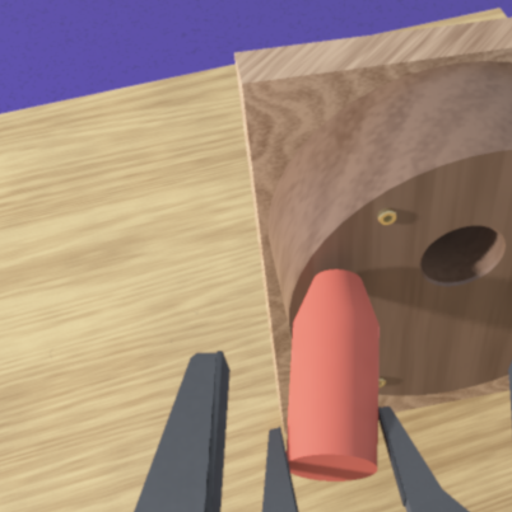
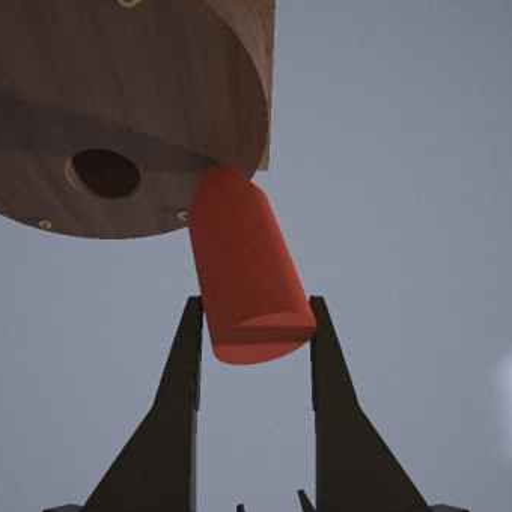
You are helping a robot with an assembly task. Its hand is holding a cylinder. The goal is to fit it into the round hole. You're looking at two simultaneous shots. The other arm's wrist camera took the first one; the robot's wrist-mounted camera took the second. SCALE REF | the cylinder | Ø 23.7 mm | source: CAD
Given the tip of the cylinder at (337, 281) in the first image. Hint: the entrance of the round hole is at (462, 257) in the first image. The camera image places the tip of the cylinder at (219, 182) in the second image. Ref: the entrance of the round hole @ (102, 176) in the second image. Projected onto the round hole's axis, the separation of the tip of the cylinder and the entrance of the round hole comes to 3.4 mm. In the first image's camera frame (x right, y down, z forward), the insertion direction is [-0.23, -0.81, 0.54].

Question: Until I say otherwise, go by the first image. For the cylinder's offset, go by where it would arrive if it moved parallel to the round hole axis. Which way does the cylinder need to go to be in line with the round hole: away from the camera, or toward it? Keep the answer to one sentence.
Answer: It needs to go away from the camera.

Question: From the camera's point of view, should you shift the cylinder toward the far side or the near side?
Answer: The far side

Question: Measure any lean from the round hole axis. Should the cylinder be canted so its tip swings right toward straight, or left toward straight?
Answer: Left

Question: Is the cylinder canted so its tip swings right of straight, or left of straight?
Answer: Right

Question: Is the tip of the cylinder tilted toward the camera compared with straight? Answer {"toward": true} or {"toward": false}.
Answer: {"toward": true}

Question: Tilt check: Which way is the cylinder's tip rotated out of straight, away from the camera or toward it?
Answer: The tip is rotated 7° toward the camera.
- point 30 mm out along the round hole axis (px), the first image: (493, 337)
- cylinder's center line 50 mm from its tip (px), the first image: (332, 450)
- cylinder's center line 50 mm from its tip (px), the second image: (260, 322)
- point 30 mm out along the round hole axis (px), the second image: (82, 257)
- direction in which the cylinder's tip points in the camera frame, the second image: [-0.24, -0.82, 0.52]
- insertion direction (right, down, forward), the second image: [-0.01, -0.93, 0.37]
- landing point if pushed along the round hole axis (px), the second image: (219, 174)
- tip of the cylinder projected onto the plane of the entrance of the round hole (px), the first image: (335, 272)

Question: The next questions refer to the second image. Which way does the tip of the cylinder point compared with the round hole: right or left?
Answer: Left

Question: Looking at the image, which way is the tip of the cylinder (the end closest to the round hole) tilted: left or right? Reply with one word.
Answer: left

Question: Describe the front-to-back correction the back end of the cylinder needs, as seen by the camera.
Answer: Leaning away from the camera
